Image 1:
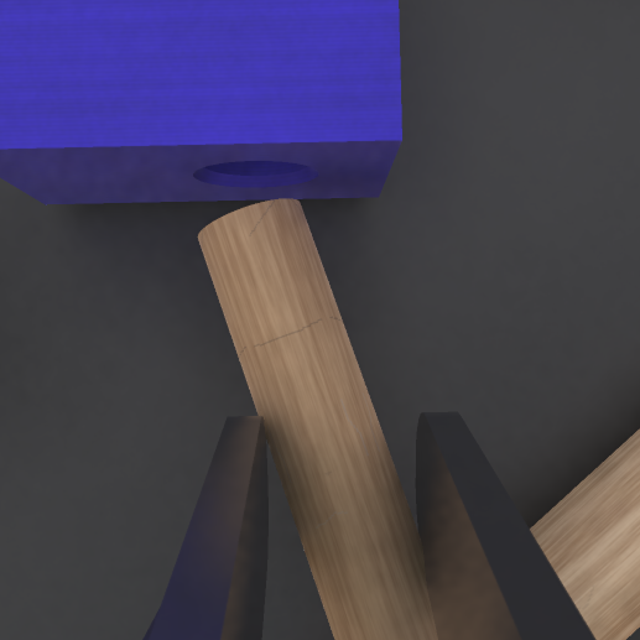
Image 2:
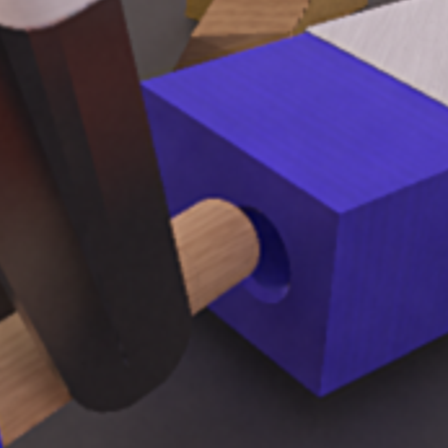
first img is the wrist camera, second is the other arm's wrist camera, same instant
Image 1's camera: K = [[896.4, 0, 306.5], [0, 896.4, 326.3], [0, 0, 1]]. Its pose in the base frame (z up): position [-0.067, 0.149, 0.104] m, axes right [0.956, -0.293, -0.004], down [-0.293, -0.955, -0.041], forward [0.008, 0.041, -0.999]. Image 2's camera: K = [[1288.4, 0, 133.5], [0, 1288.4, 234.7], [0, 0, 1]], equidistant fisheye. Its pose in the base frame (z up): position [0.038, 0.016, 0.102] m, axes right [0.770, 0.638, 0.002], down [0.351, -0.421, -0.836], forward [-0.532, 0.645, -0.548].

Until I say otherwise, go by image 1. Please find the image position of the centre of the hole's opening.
(256, 175)

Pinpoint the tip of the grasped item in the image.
(249, 221)

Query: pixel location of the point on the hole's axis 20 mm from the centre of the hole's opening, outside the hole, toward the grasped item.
(258, 309)

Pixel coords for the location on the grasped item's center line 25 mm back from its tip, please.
(307, 387)

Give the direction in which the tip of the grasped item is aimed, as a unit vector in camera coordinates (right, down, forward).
[-0.33, -0.94, 0.13]

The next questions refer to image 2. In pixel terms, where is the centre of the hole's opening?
(257, 254)

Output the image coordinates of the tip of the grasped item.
(221, 240)

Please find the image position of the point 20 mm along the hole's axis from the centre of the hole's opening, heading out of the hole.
(167, 291)

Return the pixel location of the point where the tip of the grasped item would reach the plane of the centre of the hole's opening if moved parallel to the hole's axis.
(256, 226)

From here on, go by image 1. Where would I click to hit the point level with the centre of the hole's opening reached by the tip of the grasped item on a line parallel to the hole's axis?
(248, 167)

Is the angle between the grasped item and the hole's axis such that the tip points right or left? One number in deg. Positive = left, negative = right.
+17.7

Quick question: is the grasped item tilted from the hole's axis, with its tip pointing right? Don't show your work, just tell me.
no

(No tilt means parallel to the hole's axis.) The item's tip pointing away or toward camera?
away

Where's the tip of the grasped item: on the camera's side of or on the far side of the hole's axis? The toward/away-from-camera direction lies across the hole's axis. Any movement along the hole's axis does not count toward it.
camera's side

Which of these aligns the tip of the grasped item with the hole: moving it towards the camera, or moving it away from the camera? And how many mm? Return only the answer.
5.5 mm away
